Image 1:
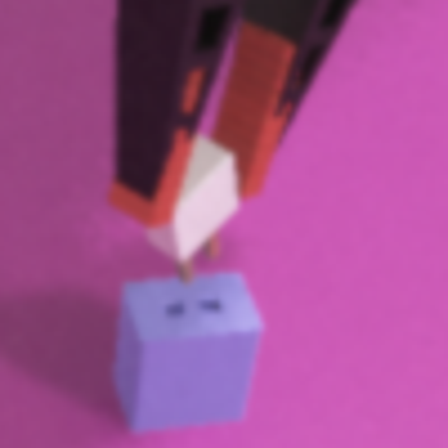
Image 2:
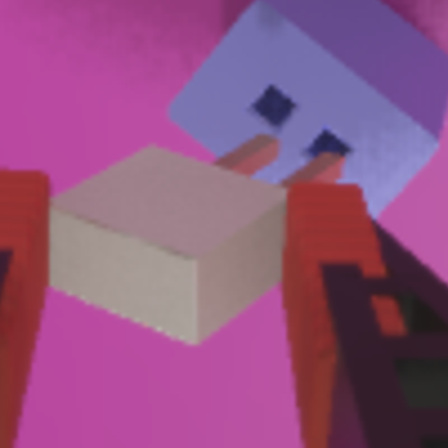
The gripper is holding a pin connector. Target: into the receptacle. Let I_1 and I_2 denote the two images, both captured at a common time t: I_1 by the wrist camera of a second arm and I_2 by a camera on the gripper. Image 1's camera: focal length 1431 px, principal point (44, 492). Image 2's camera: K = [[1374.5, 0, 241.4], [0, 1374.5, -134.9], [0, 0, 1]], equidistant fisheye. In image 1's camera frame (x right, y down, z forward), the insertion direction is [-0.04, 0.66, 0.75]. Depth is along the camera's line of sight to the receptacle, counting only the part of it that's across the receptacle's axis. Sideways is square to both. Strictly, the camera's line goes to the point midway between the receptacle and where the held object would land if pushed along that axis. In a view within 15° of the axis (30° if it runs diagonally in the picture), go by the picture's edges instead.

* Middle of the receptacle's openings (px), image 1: (191, 305)
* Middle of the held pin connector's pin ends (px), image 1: (199, 266)
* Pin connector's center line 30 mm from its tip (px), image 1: (186, 178)
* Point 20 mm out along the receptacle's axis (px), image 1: (202, 232)
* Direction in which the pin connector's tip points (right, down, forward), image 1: [0.18, 0.42, 0.89]
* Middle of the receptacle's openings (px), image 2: (300, 129)
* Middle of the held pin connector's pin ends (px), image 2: (301, 154)
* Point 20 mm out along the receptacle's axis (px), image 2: (262, 200)
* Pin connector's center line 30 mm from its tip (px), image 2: (130, 266)
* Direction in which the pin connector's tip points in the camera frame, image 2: [0.55, -0.17, 0.82]
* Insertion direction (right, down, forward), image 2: [0.23, -0.18, 0.96]
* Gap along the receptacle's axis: 9 mm
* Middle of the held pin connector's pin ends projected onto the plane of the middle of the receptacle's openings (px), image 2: (316, 124)
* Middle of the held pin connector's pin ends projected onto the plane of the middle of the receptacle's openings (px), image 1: (194, 300)

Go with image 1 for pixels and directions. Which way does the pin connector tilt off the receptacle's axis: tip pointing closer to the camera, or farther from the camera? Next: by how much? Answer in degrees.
Farther, 18°

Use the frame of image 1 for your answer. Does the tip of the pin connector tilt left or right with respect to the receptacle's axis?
Right

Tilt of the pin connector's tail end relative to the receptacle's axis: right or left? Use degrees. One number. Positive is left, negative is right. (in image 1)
10

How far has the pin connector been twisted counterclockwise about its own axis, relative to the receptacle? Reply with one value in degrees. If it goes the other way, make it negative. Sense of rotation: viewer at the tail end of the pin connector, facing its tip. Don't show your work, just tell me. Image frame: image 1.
34

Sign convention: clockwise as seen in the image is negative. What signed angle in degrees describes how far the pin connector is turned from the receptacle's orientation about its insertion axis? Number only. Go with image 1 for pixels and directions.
34

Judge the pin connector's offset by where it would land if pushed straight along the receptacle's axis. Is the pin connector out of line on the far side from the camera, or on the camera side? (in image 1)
On the far side from the camera, 2 mm.

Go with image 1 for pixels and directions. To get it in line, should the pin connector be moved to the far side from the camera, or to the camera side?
To the camera side, 2 mm.

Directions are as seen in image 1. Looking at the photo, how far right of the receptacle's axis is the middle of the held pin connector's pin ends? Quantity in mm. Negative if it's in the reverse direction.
0

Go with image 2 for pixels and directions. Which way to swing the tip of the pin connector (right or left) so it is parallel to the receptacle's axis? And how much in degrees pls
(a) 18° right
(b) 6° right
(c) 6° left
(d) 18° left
d

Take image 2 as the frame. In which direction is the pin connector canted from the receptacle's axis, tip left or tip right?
Right
